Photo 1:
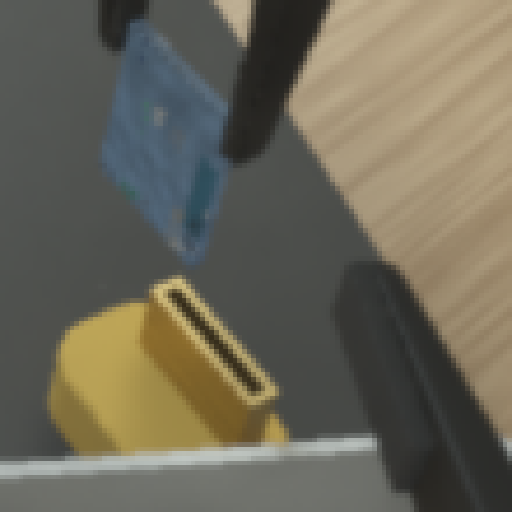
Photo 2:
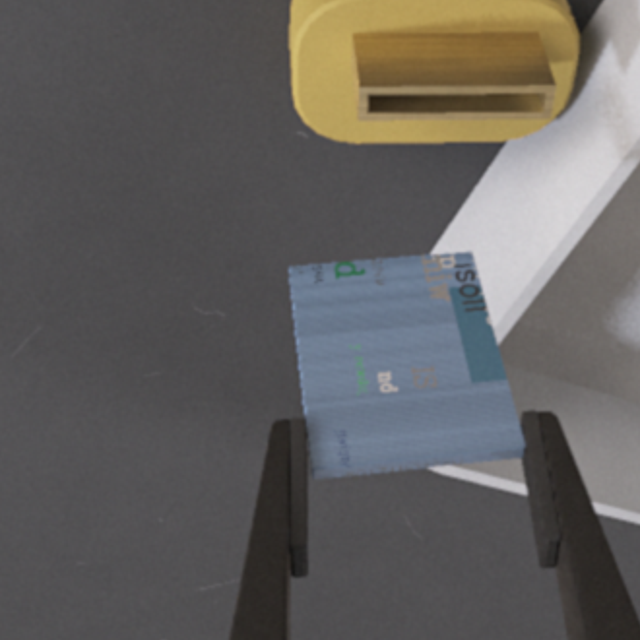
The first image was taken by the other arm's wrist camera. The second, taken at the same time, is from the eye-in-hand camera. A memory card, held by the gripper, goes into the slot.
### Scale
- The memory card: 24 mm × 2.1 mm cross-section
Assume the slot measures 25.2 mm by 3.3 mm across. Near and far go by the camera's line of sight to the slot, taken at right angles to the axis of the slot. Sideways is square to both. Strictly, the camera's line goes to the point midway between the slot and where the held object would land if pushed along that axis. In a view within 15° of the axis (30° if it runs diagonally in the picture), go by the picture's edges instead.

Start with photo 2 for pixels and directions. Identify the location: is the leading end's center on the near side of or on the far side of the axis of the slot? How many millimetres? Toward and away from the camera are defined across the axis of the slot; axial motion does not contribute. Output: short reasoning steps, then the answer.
Photo 2: leading end at [381, 263], slot at [456, 103]
Photo 1: leading end at [149, 214], slot at [214, 340]
Let g be the gap along the axis, d the offset away from photo 2's camera, and s the offset to the right in photo 2
s ≈ -13.7 mm
In photo 2 it looks 18.2 mm out along the axis: 0.6 g + 0.8 d + 0.05 s = 18.2
In photo 1 it looks 15.9 mm out along the axis: 0.67 g - 0.65 d - 0.37 s = 15.9
Solving: g = 22.6 mm, d = 6.6 mm
Final answer: 6.6 mm to the far side
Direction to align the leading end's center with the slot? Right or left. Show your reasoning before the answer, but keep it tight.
Leading end at [381, 263], slot at [456, 103]
Gap along the axis ≈ 22.8 mm
Pushed straight in, it lands at [367, 156]
Its miss has a component of 96.4 px left
Scale that way ≈ 7.03 px/mm
Offset = 96.4 / 7.03 = 13.7 mm
Final answer: Right
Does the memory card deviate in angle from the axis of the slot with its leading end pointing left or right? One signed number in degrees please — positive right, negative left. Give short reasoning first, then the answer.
Leading end at [381, 263]
30 mm back along its center line: [416, 449]
If it were straight, that would be at [403, 446]
The difference has a component of 12.0 px right
At about 8.89 px/mm, that's 12.0 / 8.89 = 1.3 mm
Its rear end leans asin(1.3 / 30) = 2° that way, so its leading end points left
Final answer: -2
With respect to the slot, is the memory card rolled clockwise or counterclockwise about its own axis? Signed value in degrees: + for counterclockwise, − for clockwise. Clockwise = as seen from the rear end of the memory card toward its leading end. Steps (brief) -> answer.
Across its leading end, its midline runs from [289, 271] to [471, 255]
Matched to the slot, that would run from [289, 268] to [471, 258]
So it's rolled about 2° counterclockwise
Final answer: 2
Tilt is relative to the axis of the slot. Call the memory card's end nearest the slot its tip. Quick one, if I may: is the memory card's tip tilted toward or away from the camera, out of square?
Toward
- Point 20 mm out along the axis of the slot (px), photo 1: [238, 257]
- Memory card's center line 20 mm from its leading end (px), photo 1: [172, 127]
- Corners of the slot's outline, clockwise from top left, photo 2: [367, 94], [546, 93], [543, 112], [366, 113]
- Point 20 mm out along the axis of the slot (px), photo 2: [477, 194]
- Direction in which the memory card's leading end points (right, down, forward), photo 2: [-0.13, -0.65, 0.75]
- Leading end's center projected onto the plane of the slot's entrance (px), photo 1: [126, 310]
